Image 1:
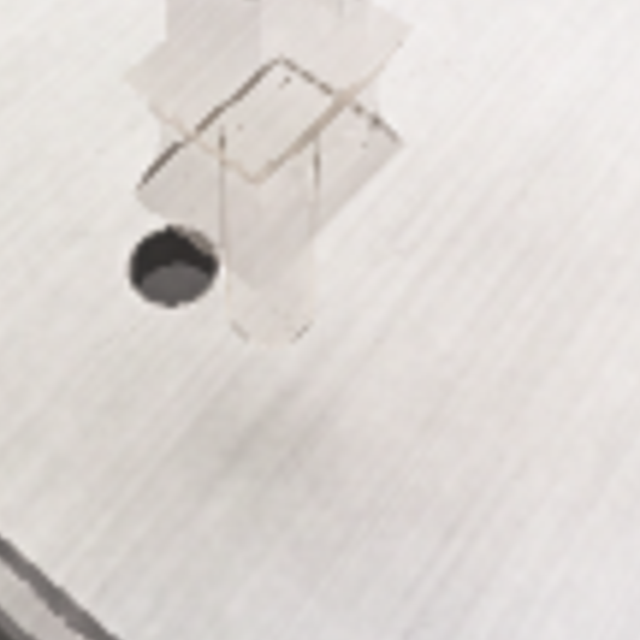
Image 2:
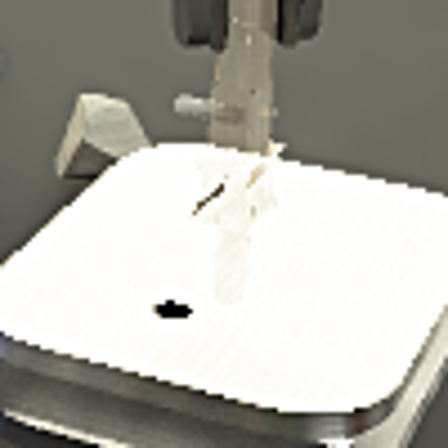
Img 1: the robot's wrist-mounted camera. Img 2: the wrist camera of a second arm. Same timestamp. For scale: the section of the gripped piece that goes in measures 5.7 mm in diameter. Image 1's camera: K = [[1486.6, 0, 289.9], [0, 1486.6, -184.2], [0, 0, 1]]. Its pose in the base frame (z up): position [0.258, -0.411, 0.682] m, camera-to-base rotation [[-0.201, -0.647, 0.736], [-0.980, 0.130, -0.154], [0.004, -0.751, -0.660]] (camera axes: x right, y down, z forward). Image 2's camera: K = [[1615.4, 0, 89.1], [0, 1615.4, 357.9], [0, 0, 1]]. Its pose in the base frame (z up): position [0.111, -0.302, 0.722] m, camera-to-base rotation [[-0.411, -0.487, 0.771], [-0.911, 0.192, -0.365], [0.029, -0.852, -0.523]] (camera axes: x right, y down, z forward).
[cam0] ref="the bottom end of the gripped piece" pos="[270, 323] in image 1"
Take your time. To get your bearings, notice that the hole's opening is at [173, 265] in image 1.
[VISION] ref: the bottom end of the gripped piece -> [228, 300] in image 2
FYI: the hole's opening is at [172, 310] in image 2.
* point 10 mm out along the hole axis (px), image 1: [166, 182]
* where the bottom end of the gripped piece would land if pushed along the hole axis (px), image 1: [271, 366]
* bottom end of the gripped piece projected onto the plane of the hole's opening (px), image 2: [225, 329]
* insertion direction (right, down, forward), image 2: [-0.03, 0.85, 0.52]
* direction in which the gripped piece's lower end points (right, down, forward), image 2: [-0.02, 0.87, 0.48]
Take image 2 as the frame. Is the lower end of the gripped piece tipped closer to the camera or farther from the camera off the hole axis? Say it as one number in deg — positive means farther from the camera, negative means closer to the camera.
-3
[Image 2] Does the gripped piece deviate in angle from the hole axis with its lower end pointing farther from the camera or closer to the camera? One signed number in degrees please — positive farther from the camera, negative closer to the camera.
-3
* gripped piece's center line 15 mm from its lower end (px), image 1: [270, 176]
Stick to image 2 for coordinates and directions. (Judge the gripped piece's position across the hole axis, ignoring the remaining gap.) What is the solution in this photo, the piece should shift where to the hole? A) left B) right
A
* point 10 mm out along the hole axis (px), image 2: [175, 257]
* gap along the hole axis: 0.0055 m
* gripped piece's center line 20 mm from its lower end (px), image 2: [236, 185]
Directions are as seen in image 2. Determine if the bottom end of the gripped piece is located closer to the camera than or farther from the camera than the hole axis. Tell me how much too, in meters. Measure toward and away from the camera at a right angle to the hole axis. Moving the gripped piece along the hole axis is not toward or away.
0.0050 m closer
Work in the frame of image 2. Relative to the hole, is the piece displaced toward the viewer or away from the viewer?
Toward the viewer
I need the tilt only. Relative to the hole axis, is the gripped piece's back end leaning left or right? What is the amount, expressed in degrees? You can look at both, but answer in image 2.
1° left
